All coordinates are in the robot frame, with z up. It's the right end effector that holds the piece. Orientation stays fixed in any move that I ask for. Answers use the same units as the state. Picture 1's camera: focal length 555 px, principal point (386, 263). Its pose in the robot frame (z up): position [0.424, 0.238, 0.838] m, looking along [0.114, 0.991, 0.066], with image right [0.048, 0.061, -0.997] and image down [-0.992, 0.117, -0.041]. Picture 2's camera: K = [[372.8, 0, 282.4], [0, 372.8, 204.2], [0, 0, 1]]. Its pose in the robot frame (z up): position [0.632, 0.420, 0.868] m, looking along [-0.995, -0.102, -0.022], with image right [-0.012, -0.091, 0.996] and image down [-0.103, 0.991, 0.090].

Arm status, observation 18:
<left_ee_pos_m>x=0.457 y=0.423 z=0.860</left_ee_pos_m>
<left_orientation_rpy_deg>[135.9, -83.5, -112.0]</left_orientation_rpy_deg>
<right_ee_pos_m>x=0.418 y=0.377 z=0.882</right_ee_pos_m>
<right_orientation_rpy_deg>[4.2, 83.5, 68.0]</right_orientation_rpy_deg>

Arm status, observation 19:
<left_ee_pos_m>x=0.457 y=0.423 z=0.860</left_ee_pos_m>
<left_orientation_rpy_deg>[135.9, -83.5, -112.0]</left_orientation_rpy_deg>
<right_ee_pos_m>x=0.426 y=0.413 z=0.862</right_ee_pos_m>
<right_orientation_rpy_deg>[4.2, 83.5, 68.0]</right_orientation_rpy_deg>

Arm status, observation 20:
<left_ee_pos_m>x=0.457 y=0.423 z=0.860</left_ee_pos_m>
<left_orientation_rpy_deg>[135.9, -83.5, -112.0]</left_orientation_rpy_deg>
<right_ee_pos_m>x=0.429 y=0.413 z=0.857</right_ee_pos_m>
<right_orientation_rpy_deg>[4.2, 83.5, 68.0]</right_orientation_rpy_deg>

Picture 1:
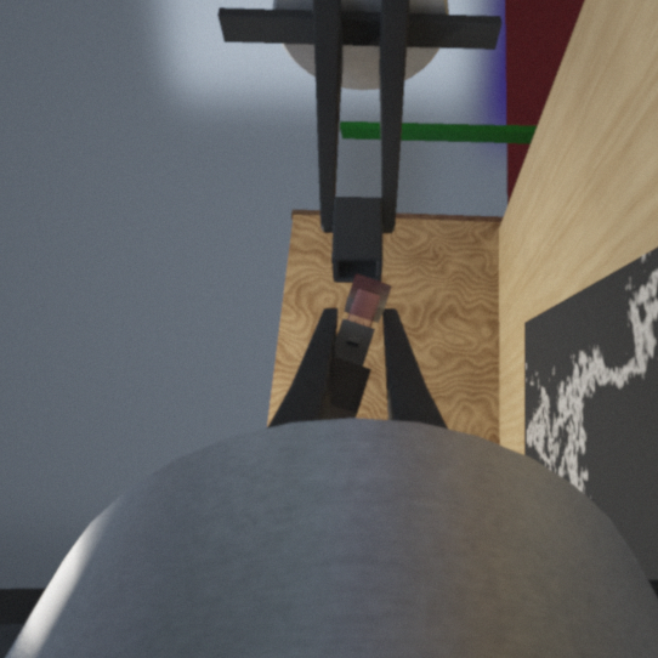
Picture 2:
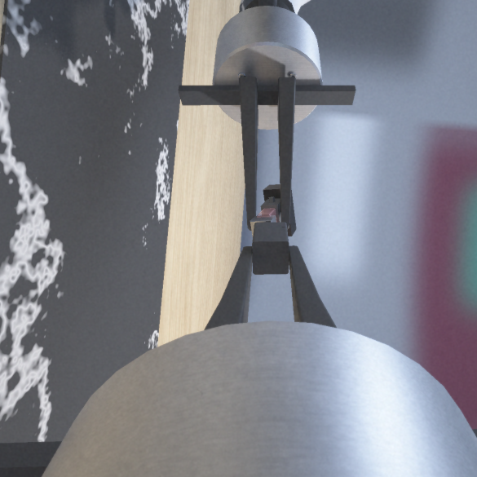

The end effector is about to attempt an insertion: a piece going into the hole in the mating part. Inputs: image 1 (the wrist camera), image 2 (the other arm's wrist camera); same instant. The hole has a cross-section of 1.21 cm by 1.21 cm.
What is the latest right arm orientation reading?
[4.2, 83.5, 68.0]
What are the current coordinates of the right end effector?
x=0.429 y=0.413 z=0.857
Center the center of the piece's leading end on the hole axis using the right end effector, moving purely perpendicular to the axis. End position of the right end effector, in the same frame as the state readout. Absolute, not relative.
x=0.429 y=0.413 z=0.862
